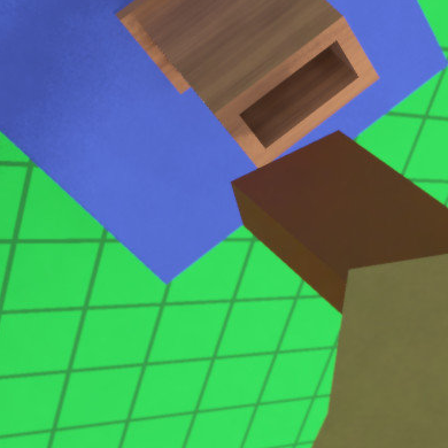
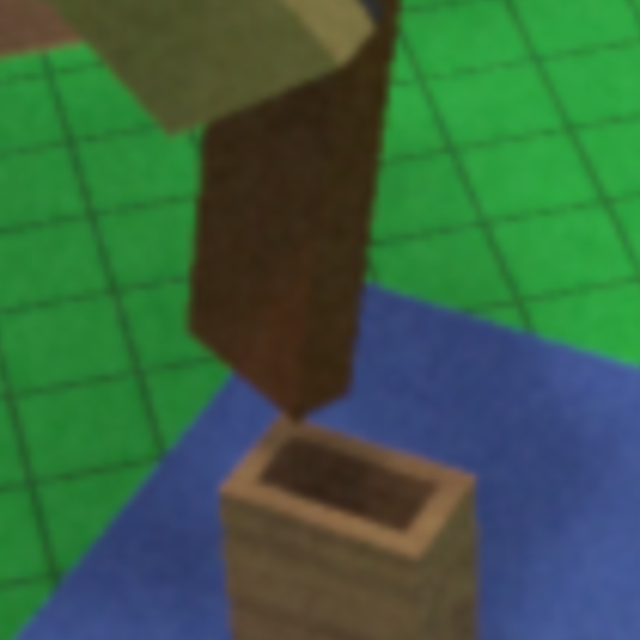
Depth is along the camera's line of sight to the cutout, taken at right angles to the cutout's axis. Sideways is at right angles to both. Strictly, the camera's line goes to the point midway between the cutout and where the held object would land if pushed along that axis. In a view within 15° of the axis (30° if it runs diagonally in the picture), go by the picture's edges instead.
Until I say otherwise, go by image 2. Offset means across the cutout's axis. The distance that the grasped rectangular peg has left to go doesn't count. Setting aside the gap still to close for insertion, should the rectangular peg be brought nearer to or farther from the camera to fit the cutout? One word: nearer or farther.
nearer
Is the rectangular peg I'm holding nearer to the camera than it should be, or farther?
It's farther than it should be.
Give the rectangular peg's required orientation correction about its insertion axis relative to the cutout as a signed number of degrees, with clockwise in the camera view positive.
-20°
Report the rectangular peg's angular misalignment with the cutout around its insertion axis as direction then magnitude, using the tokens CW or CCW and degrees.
CW 20
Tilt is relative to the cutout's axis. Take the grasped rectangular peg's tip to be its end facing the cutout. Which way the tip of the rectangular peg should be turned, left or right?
It should be turned to the right.
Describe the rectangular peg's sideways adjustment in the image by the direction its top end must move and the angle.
Left, 8°
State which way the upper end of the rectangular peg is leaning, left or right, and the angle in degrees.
Right, 8 degrees
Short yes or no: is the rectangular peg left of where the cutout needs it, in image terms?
Yes
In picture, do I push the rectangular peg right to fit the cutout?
Yes
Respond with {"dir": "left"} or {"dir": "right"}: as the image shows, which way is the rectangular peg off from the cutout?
{"dir": "left"}
